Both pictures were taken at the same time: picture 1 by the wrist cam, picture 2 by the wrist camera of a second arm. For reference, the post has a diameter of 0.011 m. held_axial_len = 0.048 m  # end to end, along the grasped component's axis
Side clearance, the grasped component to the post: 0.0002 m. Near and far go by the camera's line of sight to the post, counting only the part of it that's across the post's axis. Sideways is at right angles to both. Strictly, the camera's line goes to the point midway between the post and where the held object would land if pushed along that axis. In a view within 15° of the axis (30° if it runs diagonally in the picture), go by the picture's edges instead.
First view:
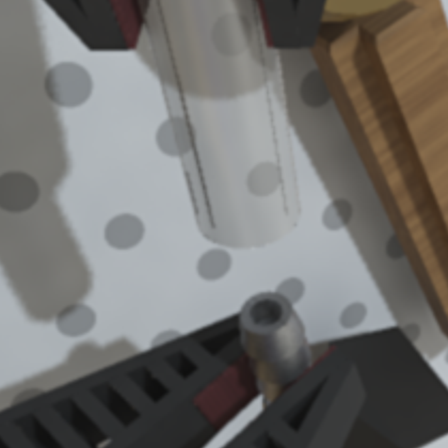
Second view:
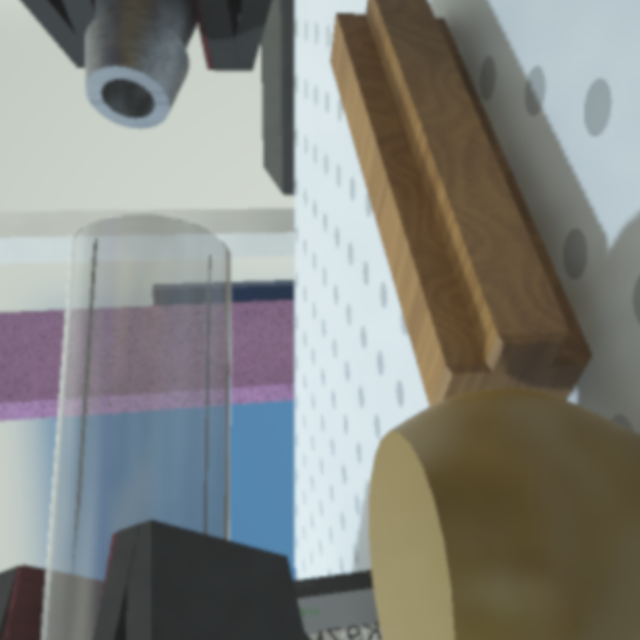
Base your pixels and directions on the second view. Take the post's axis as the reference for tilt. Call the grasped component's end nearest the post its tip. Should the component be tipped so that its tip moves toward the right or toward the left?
Its tip should move toward the right.

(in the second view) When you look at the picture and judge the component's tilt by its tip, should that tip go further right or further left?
The tip should go further right.

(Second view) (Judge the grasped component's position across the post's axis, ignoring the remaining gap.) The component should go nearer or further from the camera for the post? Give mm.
Nearer, 2.3 mm.

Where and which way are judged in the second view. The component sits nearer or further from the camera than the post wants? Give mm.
Further, 2.3 mm.

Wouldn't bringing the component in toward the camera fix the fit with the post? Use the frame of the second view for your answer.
Yes

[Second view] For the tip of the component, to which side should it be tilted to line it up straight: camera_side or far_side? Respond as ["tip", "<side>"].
["tip", "far_side"]

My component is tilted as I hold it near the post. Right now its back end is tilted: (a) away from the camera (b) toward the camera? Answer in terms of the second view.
a

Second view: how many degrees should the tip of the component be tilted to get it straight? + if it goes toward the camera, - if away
-5°

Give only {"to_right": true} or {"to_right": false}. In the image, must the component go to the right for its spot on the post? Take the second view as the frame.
{"to_right": false}

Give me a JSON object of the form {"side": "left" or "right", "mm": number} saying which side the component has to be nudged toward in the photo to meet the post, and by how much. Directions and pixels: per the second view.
{"side": "left", "mm": 5.3}
